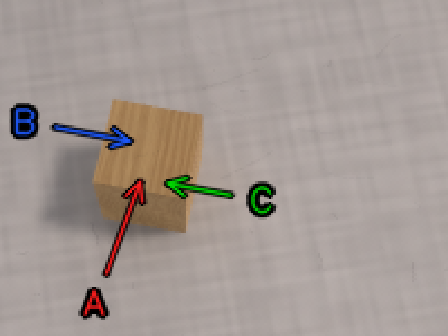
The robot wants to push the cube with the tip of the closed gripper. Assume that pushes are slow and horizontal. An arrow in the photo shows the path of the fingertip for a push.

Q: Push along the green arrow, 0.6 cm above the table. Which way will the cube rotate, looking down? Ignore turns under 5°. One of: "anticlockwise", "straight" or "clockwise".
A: straight

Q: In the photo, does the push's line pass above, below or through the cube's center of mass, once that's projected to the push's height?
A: Through it

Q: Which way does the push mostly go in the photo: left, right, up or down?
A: left

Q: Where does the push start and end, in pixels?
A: From (231, 195) to (168, 183)
